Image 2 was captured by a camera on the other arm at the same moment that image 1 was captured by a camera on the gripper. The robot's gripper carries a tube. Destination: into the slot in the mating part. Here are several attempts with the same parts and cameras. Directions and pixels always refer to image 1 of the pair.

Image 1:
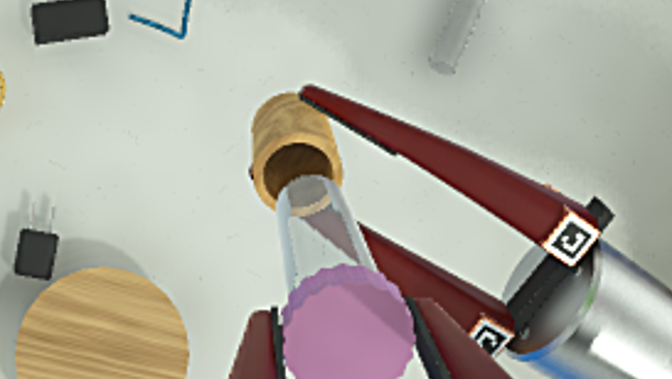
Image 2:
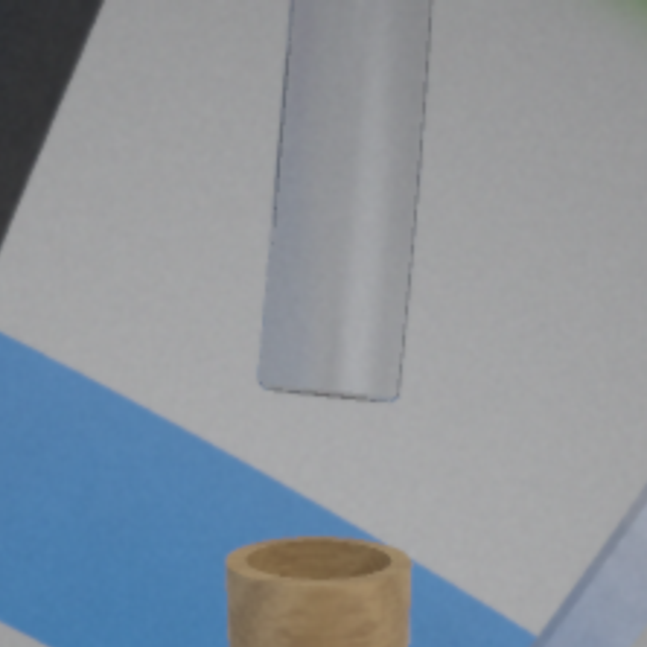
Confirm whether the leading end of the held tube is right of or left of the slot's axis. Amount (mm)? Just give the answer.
right, 2.2 mm
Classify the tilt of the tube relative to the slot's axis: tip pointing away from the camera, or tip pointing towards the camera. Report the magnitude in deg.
away, 7°

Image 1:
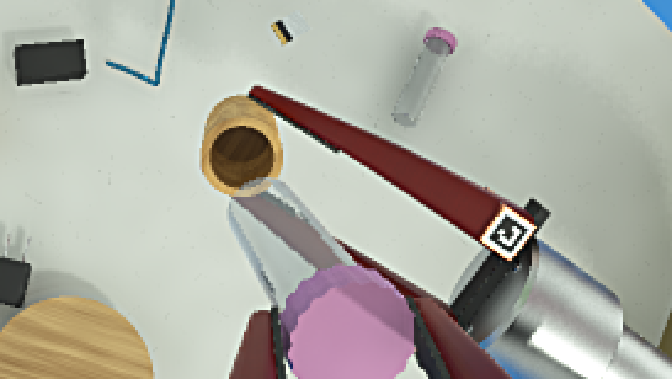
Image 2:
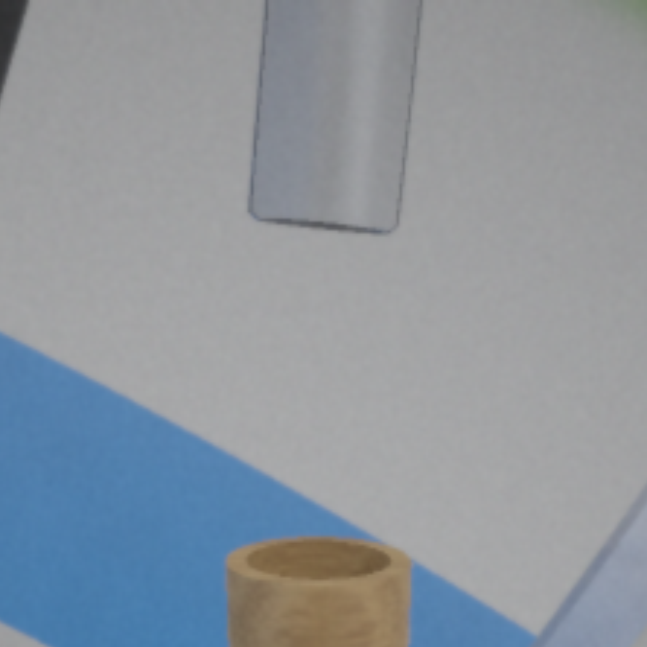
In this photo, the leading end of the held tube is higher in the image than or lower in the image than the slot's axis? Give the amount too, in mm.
lower, 3.4 mm
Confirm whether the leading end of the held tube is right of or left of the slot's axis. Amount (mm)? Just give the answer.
right, 5.6 mm
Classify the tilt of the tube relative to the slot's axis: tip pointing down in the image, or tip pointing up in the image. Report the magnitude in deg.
0°

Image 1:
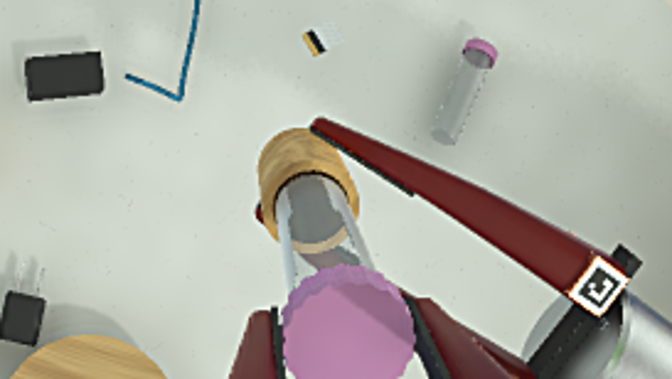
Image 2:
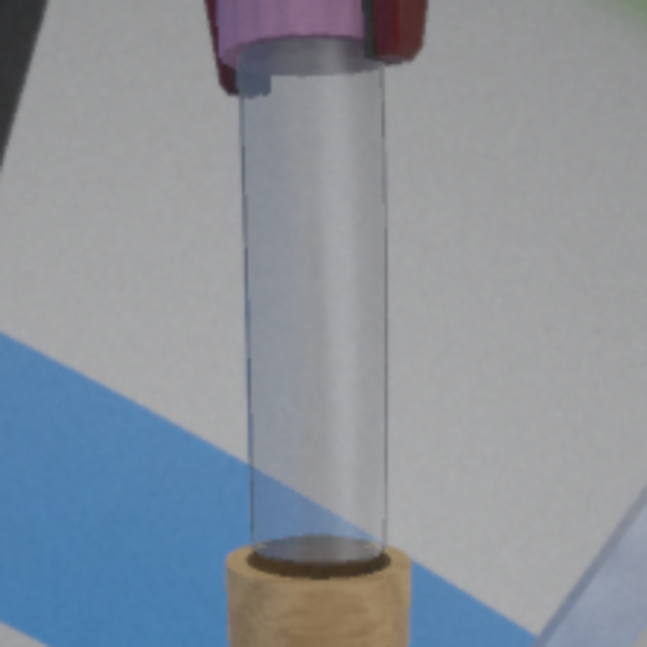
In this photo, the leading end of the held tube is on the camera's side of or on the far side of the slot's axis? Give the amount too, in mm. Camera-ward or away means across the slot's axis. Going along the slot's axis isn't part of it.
0.0 mm
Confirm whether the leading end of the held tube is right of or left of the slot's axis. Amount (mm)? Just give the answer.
0.0 mm
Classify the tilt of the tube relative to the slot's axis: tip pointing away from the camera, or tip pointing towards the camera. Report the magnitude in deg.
0°

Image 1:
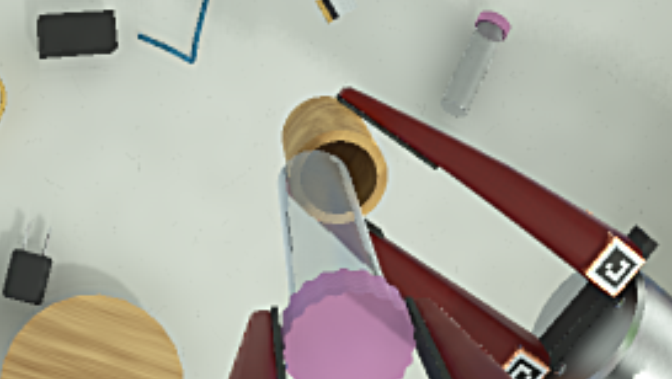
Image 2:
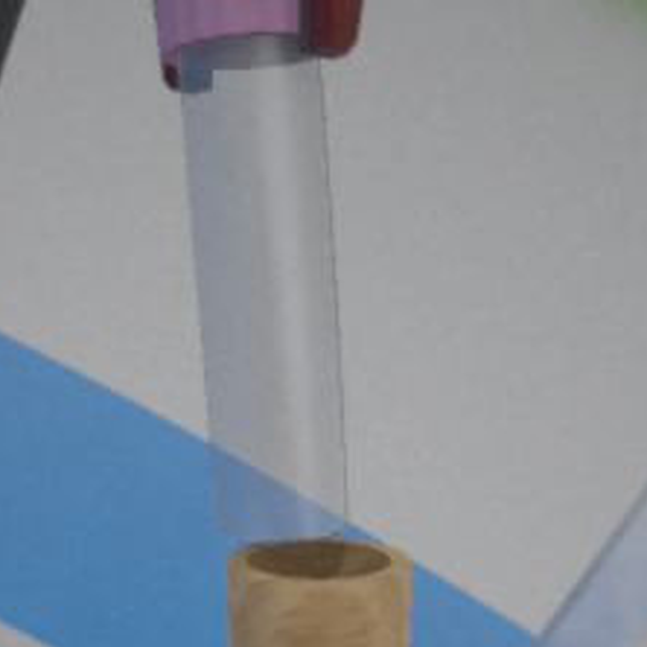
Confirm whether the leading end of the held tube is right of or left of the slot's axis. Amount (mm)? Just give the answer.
left, 7.5 mm
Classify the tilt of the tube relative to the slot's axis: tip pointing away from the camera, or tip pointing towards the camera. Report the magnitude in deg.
towards, 3°

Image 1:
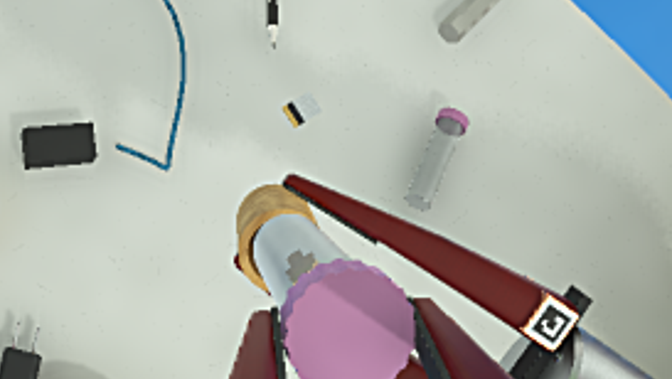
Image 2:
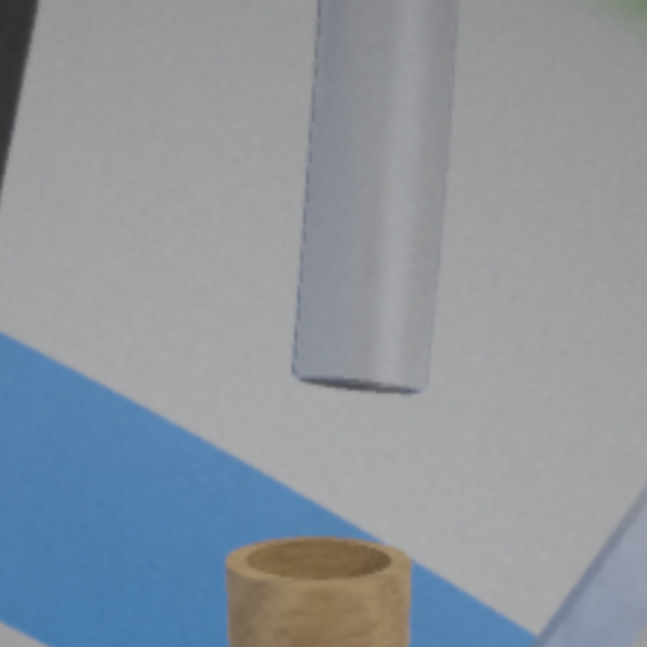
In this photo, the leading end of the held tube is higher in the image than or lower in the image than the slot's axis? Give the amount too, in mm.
higher, 8.2 mm
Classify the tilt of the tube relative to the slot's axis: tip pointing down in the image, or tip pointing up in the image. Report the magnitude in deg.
down, 4°
